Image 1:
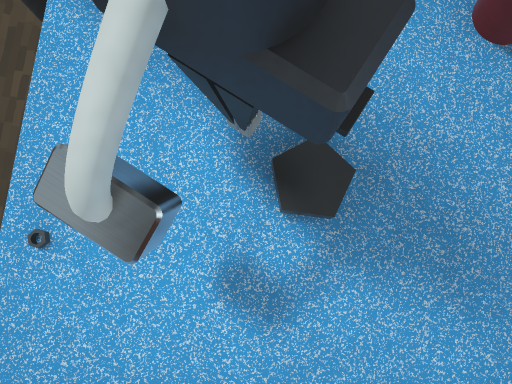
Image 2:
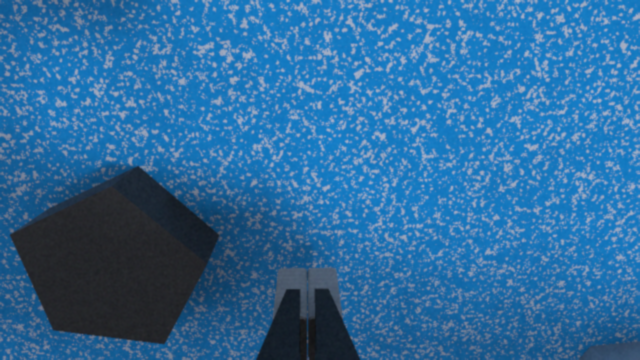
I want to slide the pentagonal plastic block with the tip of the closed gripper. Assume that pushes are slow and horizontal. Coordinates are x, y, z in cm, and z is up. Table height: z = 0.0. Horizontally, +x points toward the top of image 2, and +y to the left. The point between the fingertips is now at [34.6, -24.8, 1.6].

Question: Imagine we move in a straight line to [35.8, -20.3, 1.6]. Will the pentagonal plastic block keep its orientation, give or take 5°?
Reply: No.
